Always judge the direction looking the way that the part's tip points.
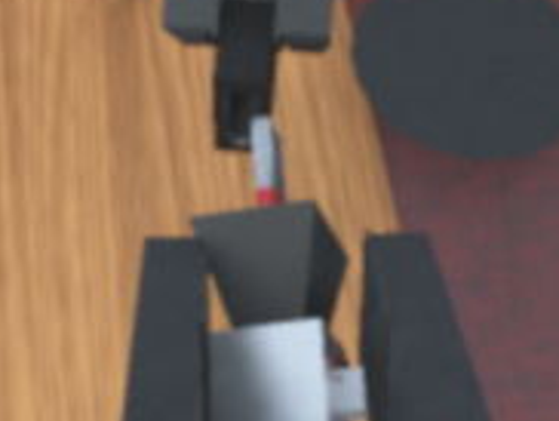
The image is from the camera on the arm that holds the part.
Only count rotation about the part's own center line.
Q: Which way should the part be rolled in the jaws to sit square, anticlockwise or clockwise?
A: clockwise
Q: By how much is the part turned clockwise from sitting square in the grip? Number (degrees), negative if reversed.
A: -16
